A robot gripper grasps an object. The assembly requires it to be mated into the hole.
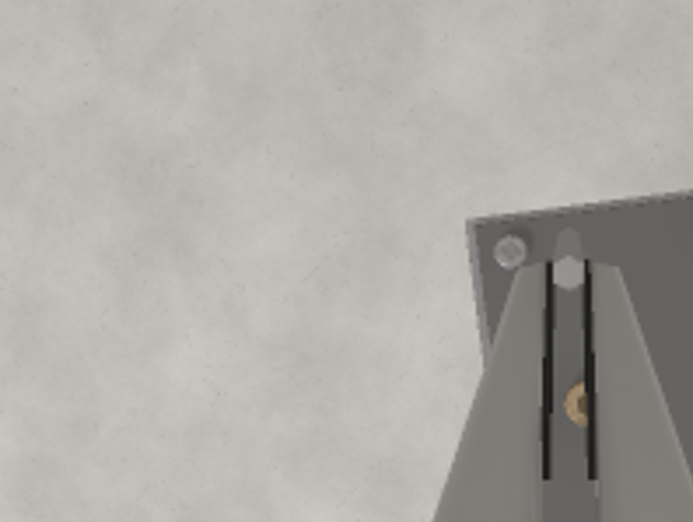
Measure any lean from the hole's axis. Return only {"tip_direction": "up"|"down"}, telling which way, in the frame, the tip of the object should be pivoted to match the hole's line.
{"tip_direction": "down"}
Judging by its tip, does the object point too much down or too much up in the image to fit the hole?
up
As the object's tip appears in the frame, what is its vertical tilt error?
Tip tilted up
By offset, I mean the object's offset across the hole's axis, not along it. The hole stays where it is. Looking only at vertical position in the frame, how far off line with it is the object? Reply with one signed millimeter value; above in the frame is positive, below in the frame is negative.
+25.2 mm
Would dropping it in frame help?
Yes
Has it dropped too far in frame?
No
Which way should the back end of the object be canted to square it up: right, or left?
It should be canted right.
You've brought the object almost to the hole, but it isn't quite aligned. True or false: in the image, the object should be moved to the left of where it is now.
False
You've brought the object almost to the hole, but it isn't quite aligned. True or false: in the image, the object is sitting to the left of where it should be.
True
